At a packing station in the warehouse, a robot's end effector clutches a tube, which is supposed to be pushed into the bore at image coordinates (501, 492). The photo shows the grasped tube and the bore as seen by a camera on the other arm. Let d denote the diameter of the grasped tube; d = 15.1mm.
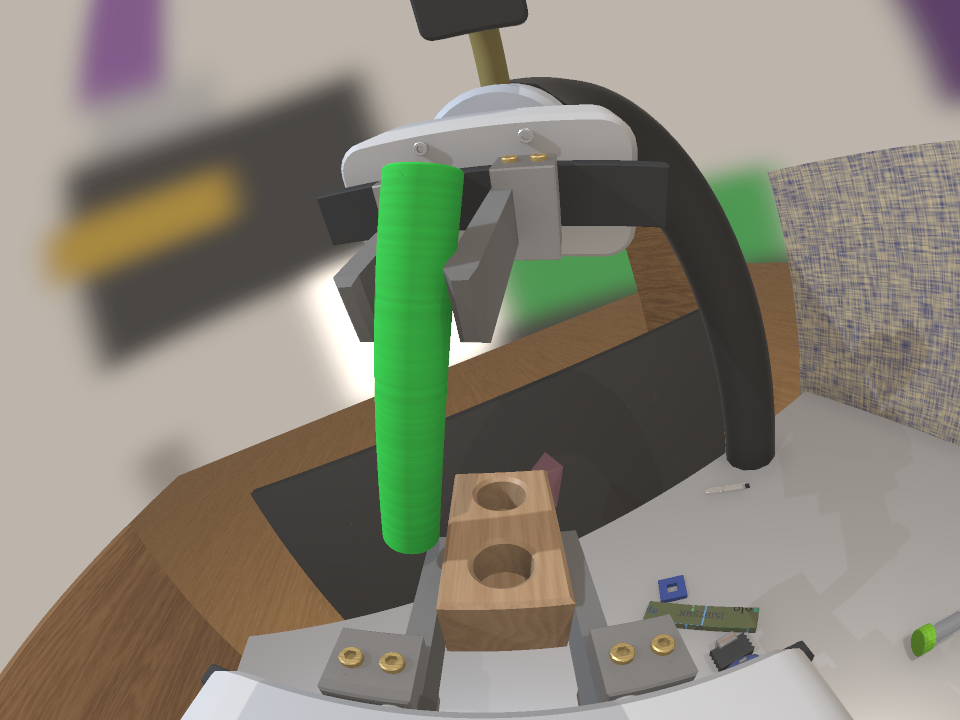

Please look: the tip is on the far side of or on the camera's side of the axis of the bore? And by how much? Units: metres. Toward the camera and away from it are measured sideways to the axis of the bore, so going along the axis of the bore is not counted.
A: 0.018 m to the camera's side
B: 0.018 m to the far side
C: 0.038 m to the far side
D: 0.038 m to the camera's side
A
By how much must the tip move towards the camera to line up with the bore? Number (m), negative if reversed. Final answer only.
-0.018
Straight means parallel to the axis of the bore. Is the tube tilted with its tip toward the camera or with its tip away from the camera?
It's tilted 3.5° with its tip away from the camera.
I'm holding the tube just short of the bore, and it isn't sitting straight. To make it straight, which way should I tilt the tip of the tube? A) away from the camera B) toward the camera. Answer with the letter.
B
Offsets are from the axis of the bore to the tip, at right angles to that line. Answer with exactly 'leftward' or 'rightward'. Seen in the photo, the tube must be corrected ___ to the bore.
rightward
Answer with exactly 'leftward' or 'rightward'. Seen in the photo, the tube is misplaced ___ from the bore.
leftward
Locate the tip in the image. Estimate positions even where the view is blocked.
(411, 533)
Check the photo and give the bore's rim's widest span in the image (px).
50 px
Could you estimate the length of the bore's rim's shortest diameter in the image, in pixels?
30 px
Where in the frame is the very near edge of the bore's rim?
(505, 508)
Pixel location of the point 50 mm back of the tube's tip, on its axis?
(411, 352)
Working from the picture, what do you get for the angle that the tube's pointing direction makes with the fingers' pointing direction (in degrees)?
65.6°
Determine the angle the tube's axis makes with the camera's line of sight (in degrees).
43.5°
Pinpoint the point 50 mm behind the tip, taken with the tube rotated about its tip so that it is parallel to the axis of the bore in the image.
(377, 349)
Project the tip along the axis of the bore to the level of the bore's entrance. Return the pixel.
(413, 542)
